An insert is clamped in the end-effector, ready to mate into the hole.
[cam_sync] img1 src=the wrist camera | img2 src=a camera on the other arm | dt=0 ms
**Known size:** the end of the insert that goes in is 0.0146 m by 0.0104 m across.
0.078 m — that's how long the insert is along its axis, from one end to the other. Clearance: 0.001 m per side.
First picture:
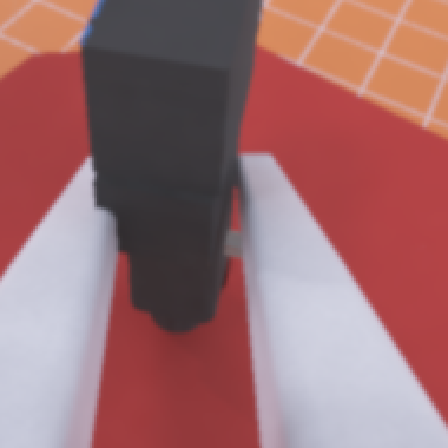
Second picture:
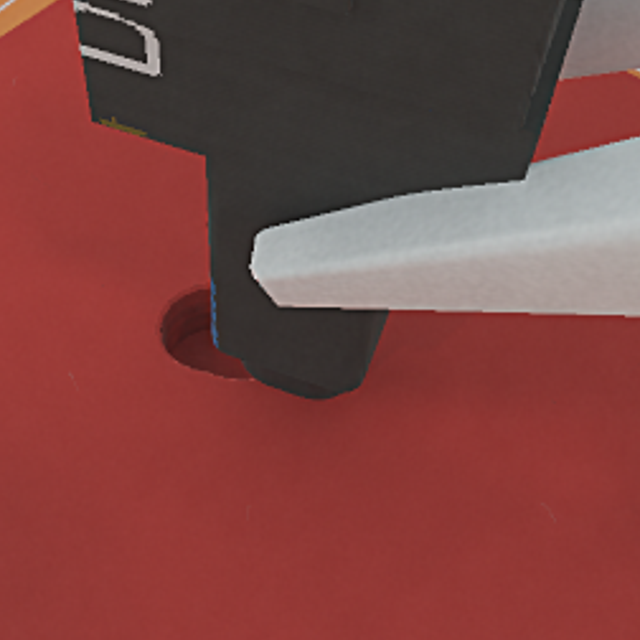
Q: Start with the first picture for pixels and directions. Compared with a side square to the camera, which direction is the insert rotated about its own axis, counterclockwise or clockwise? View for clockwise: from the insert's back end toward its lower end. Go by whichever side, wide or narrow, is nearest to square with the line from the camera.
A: clockwise

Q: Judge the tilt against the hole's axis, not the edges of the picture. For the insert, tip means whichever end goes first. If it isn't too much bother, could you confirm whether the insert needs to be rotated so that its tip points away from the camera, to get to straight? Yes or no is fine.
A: No

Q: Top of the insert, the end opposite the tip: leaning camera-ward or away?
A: Camera-ward

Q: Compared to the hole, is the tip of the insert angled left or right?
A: Right.

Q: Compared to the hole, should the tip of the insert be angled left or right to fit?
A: Left.

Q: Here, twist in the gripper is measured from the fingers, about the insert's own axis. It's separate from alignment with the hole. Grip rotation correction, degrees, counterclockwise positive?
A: +12°

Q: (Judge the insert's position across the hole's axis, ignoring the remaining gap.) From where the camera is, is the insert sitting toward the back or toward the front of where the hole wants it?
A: front

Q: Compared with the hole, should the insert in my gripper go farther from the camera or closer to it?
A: It should go farther from the camera.
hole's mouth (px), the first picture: [198, 259]
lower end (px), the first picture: [180, 298]
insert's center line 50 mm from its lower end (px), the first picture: [184, 115]
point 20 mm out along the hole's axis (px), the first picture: [213, 191]
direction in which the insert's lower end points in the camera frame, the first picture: [-0.02, 0.74, 0.68]
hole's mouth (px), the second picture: [228, 330]
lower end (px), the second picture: [300, 356]
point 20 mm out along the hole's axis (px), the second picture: [218, 217]
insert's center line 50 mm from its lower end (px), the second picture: [324, 56]
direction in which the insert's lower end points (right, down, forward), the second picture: [-0.01, 0.55, 0.84]
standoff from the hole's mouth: 0.9 mm
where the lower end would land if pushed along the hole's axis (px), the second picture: [300, 361]
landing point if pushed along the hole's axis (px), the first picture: [179, 300]

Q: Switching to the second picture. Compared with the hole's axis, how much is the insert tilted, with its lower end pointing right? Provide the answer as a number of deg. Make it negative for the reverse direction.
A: -2

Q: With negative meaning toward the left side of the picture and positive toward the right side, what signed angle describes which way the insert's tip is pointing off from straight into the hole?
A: -2°
